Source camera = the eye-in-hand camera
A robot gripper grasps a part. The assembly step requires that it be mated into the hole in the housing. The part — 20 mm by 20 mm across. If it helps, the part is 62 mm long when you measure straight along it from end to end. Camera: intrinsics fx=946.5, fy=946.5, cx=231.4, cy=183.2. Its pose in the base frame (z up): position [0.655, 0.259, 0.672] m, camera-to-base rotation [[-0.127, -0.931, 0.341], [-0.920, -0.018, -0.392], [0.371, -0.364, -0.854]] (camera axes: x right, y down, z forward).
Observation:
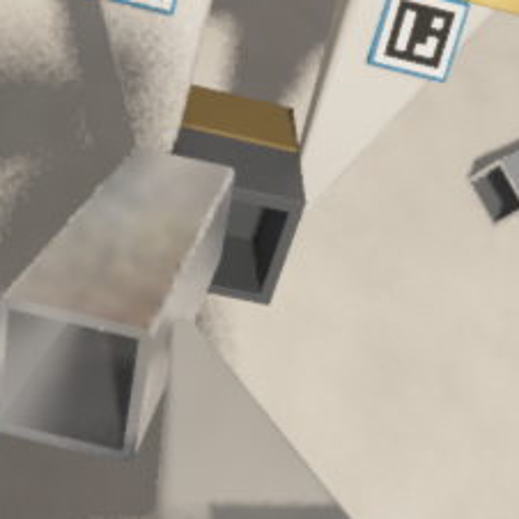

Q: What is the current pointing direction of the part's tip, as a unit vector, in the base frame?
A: [0.60, -0.51, -0.61]

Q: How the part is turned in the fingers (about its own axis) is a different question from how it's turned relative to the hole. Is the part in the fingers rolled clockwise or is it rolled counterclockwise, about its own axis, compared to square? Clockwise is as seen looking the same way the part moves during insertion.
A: clockwise

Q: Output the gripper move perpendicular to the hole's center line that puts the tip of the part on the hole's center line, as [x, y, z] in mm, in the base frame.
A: [-11.0, -11.8, -8.5]

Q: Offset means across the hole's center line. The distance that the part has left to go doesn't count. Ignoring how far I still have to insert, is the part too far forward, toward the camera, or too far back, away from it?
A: It's too far forward.

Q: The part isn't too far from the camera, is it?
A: No, it isn't.

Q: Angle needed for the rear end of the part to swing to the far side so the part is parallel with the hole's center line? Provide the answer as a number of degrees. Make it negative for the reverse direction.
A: 11

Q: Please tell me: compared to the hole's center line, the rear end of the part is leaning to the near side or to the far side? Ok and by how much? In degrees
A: near side, 11 degrees

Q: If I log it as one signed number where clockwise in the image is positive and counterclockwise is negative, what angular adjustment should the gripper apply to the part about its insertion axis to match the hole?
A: 6°

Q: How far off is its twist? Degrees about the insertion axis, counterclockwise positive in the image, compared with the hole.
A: +6

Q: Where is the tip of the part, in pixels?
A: [175, 206]

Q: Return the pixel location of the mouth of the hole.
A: [224, 243]

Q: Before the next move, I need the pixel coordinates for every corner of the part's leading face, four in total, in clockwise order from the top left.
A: [130, 145], [236, 168], [219, 265], [118, 243]

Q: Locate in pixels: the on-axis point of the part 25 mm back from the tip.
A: [141, 261]

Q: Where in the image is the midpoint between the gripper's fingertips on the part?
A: [91, 327]

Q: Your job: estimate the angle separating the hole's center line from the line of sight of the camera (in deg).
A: 34 degrees

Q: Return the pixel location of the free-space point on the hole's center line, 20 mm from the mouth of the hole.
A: [224, 303]

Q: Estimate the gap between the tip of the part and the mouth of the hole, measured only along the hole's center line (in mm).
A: 10.8 mm

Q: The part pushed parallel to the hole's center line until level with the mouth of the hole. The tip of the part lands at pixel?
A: [178, 177]
